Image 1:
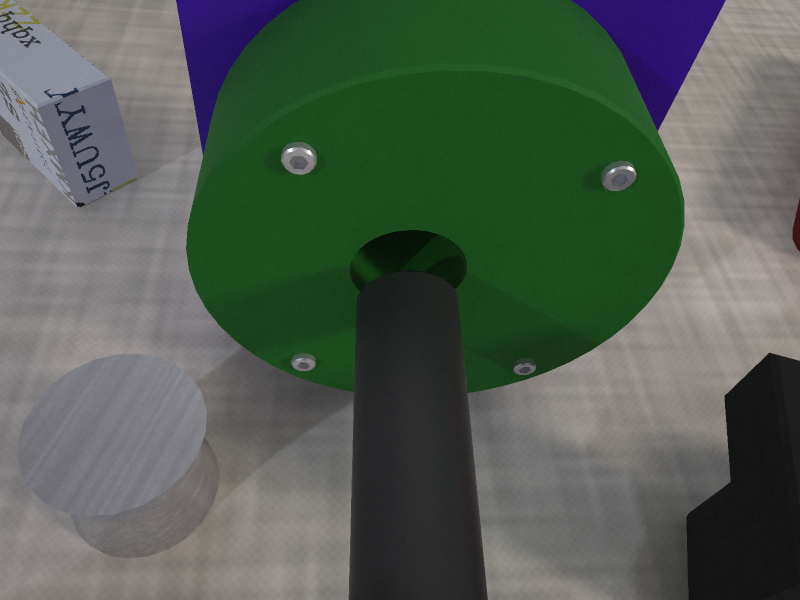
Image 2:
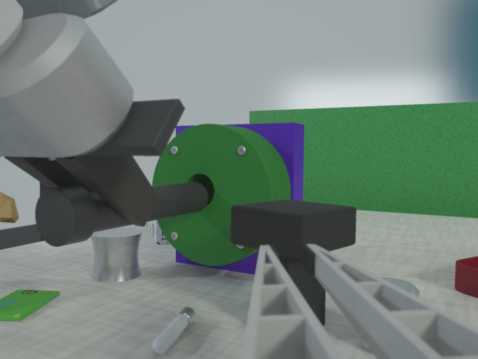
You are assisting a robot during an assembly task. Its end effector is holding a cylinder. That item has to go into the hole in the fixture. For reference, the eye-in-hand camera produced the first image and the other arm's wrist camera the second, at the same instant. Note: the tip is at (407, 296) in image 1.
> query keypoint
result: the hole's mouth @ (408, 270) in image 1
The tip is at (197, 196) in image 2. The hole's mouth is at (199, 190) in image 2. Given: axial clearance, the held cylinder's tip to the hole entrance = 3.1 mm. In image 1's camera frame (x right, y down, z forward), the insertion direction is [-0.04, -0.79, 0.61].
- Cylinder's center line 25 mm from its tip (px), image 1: (411, 412)
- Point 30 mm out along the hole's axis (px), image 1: (418, 411)
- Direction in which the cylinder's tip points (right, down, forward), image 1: [-0.02, -0.79, 0.61]
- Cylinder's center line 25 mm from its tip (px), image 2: (173, 200)
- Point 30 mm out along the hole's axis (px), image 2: (172, 194)
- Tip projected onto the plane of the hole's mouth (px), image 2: (199, 196)
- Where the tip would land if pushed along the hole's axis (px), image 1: (406, 283)
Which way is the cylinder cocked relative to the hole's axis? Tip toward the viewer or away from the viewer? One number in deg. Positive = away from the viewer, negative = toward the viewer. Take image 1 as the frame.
0
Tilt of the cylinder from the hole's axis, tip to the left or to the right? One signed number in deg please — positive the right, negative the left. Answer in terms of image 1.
1
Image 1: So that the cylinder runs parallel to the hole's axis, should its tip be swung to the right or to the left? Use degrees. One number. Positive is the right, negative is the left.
-1
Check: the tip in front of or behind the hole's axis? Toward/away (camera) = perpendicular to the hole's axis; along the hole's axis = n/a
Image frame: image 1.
Behind
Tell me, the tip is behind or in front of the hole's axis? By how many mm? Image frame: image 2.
0.6 mm behind
